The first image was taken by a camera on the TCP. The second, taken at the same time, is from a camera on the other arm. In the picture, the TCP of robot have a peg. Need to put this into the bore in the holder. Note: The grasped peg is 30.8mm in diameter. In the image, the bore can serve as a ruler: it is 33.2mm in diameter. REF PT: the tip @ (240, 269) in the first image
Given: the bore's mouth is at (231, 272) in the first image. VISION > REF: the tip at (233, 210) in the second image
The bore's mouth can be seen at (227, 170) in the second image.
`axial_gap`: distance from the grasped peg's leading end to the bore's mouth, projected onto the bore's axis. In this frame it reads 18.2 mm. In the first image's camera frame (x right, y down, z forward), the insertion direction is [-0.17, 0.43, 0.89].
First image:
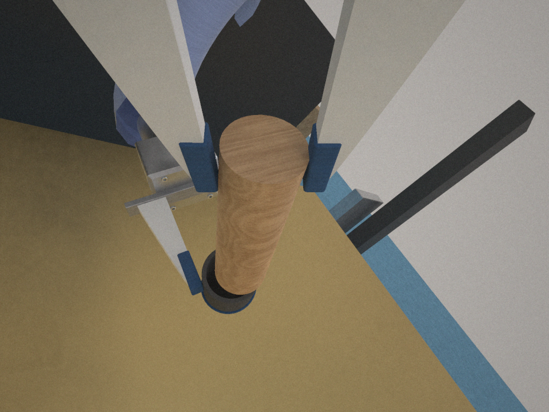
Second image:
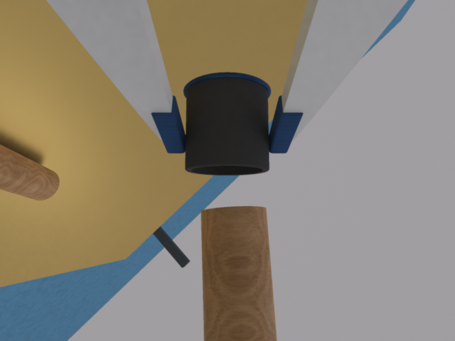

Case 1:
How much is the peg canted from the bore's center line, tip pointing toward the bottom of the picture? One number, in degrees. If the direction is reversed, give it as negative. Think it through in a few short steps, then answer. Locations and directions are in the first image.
Tip at (240, 269)
50 mm back along its center line: (248, 231)
If it were straight, that would be at (248, 242)
The difference has a component of 12.1 px toward the top of the picture
At about 1.96 px/mm, that's 12.1 / 1.96 = 6.2 mm
Its rear end leans asin(6.2 / 50) = 7° that way, so its tip points toward the bottom of the picture
=> +7
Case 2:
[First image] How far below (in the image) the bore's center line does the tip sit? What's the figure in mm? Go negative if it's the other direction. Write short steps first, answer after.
Tip at (240, 269), bore at (231, 272)
Gap along the axis ≈ 18.2 mm
Pushed straight in, it lands at (238, 276)
Its miss has a component of 3.7 px toward the bottom of the picture
Scale that way ≈ 1.51 px/mm
Offset = 3.7 / 1.51 = 2.5 mm
=> +2.5
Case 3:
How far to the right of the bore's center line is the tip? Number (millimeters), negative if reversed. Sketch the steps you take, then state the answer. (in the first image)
Tip at (240, 269), bore at (231, 272)
Gap along the axis ≈ 18.2 mm
Pushed straight in, it lands at (238, 276)
Its miss has a component of 6.8 px to the right
Scale that way ≈ 1.53 px/mm
Offset = 6.8 / 1.53 = 4.4 mm
=> +4.4
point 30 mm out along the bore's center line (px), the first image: (234, 260)
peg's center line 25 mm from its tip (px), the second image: (236, 265)
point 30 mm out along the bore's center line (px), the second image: (227, 236)
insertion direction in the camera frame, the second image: [0.00, -0.99, 0.13]
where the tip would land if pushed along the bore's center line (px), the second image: (233, 172)
